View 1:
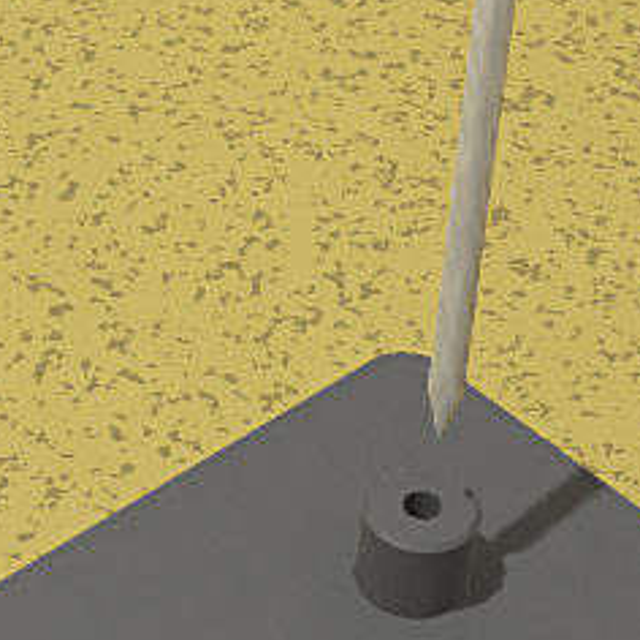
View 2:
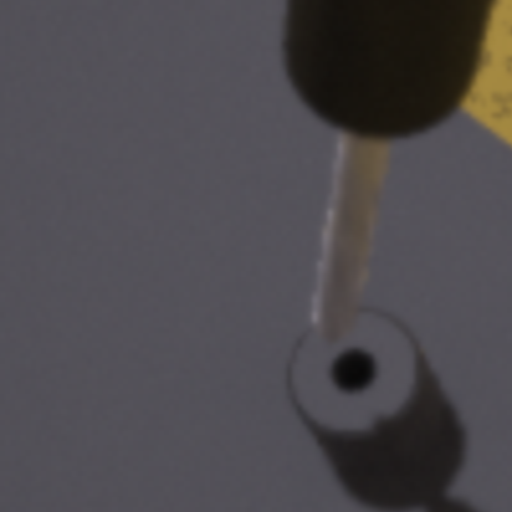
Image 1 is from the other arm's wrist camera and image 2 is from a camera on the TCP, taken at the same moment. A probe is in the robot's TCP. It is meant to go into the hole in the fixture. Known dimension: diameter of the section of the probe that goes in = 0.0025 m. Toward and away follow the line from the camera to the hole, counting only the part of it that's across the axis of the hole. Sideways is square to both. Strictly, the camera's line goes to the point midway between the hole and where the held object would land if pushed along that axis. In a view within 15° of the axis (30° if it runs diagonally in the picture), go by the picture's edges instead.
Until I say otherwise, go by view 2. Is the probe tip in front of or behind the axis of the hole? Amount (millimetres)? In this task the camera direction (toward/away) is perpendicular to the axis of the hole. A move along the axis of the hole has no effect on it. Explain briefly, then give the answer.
View 2: bottom at (330, 341), hole at (353, 370)
View 1: bottom at (440, 438), hole at (422, 505)
Let g be the gap along the axis, d the offset away from view 2's camera, and s the offset to the right in view 2
s ≈ -0.3 mm
In view 2 it looks 2.1 mm out along the axis: 0.39 g + 0.92 d = 2.1
In view 1 it looks 4.7 mm out along the axis: 0.7 g - 0.38 d + 0.6 s = 4.7
Solving: g = 6.7 mm, d = -0.5 mm
=> in front, 0.5 mm
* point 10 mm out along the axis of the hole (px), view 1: (436, 400)
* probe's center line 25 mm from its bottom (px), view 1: (484, 84)
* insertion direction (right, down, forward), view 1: [-0.01, 0.71, 0.71]
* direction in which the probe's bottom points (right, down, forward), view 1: [-0.04, 0.87, 0.50]
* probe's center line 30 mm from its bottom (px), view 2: (369, 118)
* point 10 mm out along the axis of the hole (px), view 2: (317, 311)
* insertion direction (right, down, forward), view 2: [0.16, 0.36, 0.92]
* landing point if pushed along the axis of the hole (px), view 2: (353, 379)
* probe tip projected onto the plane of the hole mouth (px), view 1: (430, 506)
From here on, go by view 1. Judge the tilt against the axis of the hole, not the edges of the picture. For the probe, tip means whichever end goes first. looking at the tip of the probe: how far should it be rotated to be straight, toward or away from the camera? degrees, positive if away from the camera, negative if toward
+15°
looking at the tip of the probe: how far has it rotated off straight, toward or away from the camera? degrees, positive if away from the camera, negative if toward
-15°
